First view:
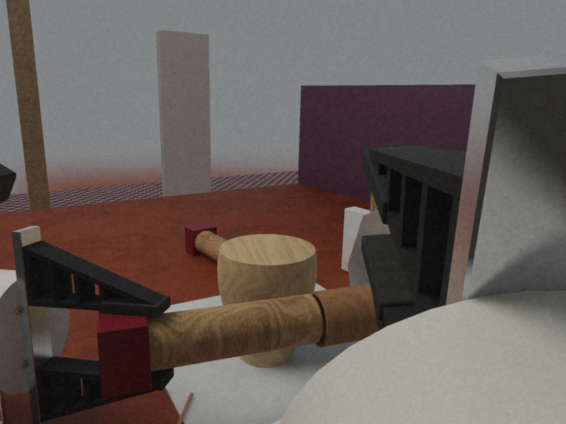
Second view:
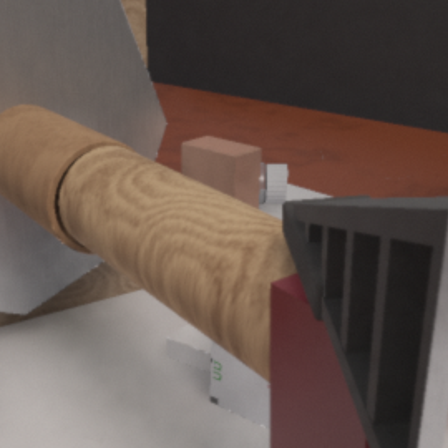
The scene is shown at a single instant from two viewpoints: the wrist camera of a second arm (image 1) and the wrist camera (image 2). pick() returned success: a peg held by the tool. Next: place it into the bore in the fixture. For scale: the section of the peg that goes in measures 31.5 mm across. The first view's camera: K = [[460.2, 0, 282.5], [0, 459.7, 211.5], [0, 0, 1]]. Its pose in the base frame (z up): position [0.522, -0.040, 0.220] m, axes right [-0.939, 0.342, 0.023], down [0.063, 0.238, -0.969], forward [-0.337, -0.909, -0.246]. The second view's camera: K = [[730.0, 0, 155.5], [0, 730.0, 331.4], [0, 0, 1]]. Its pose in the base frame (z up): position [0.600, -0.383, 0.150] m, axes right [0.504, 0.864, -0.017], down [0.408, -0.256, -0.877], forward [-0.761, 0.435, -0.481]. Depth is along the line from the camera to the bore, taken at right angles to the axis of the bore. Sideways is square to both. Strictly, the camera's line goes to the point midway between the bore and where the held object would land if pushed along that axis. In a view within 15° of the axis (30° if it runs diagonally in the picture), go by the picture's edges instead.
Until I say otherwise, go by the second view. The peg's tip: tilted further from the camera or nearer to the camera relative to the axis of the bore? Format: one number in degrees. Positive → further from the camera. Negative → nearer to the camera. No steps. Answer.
0
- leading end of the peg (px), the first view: (314, 317)
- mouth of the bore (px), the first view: (315, 319)
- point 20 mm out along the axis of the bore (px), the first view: (287, 323)
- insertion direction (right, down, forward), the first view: [0.94, -0.06, 0.34]
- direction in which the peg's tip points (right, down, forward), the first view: [0.94, -0.06, 0.34]
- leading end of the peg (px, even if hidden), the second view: (104, 196)
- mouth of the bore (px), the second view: (102, 199)
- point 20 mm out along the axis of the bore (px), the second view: (133, 218)
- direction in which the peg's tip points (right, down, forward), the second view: [-0.50, -0.41, 0.76]
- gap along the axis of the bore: 1.5 mm
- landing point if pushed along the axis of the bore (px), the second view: (102, 195)
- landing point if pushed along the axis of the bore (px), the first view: (316, 317)
